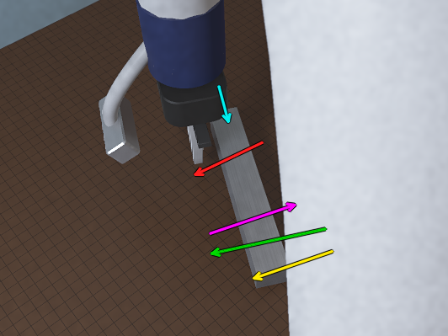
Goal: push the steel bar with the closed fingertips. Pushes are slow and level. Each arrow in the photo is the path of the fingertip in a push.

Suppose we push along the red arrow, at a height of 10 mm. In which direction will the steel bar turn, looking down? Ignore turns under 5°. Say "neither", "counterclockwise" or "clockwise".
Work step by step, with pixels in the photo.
The push goes from (262, 142) to (195, 174).
In the photo, it goes mostly left.
The center of mass is at (245, 190).
The push's line passes above the center of mass.
Pushing left, above the center of mass, turns it counterclockwise.
Answer: counterclockwise
